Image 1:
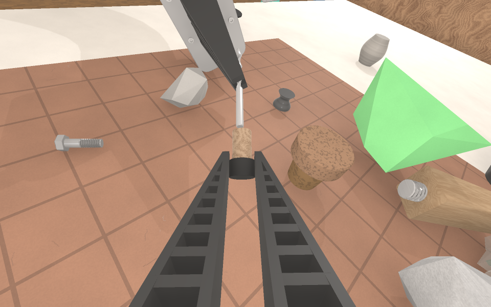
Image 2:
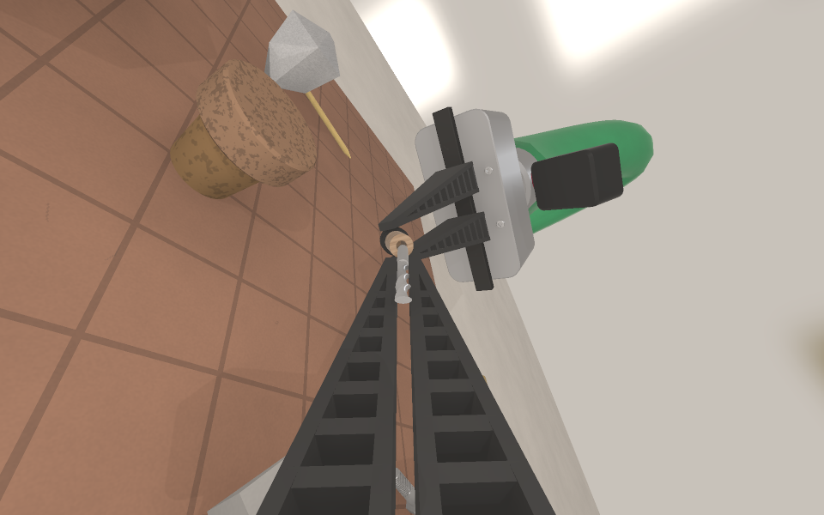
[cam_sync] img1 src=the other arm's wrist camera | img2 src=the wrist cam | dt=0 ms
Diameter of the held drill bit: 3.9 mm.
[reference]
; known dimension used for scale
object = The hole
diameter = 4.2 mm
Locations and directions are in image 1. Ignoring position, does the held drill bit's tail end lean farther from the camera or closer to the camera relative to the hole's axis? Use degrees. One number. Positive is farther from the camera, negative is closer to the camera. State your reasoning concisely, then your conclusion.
Leading end at (239, 126)
50 mm back along its center line: (238, 60)
If it were straight, that would be at (239, 48)
The difference has a component of 10.7 px farther from the camera
At about 1.25 px/mm, that's 10.7 / 1.25 = 8.6 mm
Its tail end leans asin(8.6 / 50) = 10° that way, so its leading end points closer to the camera
So: +10

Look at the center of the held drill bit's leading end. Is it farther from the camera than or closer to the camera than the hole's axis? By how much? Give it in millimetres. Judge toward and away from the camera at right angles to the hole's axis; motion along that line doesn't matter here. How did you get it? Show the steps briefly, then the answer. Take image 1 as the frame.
Leading end at (239, 126), hole at (241, 131)
Gap along the axis ≈ 2.8 mm
Pushed straight in, it lands at (239, 131)
Its miss has a component of 0.2 px farther from the camera
Scale that way ≈ 0.76 px/mm
Offset = 0.2 / 0.76 = 0.3 mm
So: 0.3 mm farther

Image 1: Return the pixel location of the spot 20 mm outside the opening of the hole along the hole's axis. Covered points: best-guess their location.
(241, 97)

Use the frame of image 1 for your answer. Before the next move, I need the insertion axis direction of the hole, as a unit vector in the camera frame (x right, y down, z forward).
[0.01, 0.96, -0.27]

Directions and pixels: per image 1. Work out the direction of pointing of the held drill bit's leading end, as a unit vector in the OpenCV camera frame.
[0.03, 0.90, -0.43]

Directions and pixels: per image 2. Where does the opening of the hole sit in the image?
(401, 246)

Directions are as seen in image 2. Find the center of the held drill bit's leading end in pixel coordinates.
(402, 249)

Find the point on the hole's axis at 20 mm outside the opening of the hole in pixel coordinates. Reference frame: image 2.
(410, 253)

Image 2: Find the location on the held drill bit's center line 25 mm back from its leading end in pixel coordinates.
(402, 264)

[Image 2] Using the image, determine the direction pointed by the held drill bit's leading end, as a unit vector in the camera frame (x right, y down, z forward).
[-0.03, -0.23, 0.97]

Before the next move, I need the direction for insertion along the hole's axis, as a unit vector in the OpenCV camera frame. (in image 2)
[-0.19, -0.17, 0.97]

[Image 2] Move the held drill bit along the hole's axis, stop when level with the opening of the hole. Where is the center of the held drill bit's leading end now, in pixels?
(401, 248)
